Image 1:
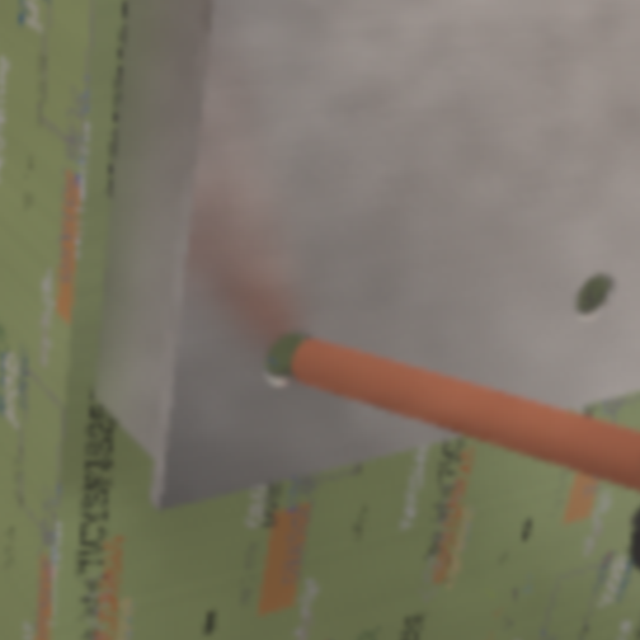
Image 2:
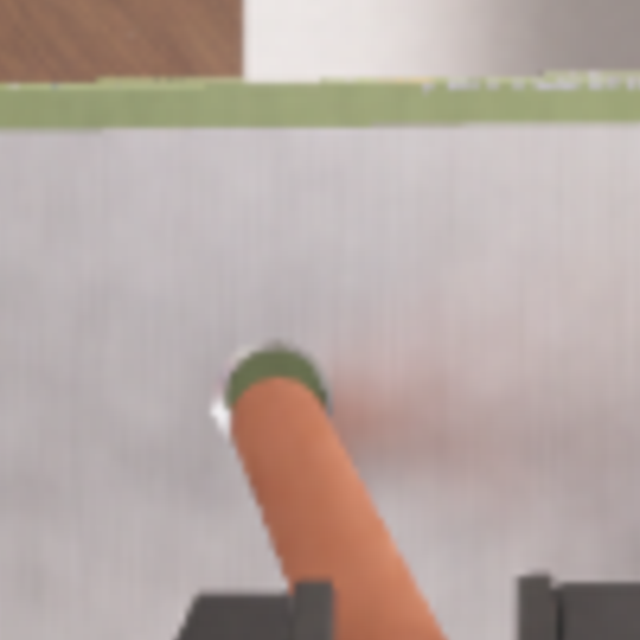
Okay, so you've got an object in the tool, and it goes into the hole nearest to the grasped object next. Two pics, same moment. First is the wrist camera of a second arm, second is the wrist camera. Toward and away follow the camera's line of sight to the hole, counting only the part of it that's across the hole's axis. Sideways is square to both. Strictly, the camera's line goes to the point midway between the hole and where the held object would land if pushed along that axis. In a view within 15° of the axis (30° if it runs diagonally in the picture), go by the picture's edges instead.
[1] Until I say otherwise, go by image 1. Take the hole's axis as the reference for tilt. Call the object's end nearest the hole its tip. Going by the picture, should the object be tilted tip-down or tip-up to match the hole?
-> tip-up

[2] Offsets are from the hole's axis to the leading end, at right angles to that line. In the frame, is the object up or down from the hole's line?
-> It's up from the line in the frame.
